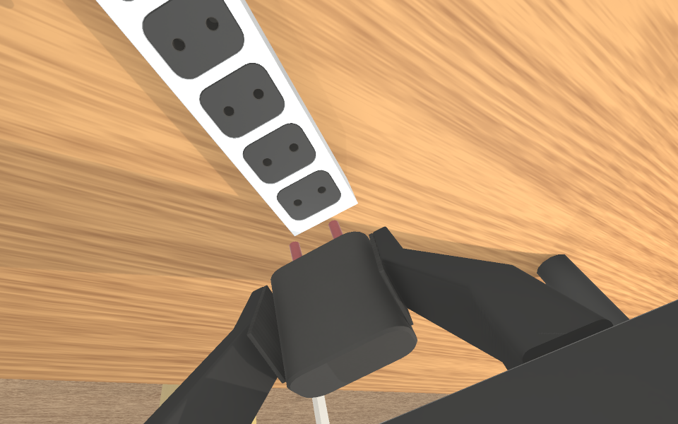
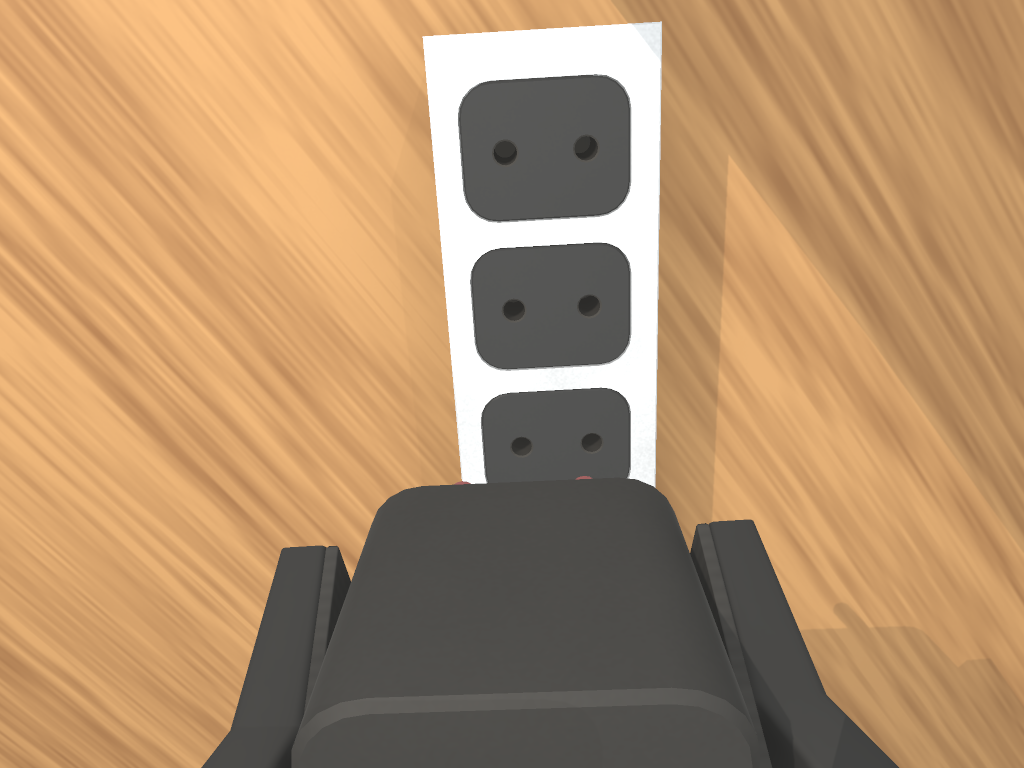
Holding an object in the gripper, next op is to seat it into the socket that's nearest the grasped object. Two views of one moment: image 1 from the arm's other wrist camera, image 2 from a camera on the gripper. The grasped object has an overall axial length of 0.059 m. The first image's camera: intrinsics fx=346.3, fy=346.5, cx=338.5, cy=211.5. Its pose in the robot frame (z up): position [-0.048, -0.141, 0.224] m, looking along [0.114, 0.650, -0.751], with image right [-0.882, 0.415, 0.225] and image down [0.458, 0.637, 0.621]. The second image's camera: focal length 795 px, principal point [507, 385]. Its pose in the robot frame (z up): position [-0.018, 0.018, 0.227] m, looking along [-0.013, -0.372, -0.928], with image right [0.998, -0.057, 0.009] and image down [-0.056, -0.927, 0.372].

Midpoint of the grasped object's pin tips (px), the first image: [313, 233]
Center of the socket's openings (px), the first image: [280, 155]
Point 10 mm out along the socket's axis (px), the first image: [282, 163]
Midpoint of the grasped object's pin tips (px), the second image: [523, 489]
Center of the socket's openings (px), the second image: [551, 308]
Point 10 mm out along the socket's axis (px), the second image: [554, 320]
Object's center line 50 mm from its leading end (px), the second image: [524, 725]
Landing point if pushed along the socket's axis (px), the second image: [514, 328]
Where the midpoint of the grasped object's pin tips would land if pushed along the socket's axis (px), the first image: [290, 141]
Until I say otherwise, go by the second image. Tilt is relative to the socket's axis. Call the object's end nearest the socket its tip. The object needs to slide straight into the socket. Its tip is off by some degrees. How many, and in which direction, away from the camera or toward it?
2 degrees, away from the camera.
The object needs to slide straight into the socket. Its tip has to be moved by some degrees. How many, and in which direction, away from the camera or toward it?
2 degrees, toward the camera.
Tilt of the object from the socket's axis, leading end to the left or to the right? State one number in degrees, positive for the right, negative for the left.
1
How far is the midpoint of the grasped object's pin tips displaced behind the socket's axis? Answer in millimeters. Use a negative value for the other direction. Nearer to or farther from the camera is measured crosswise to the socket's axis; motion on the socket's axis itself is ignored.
4
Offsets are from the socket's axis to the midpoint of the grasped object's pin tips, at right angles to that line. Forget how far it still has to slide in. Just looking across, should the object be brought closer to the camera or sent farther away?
closer
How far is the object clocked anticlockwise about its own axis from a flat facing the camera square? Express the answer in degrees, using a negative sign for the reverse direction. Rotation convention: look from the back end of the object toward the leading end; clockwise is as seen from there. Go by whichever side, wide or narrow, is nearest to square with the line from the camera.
3
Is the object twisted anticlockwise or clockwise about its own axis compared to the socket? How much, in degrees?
0°
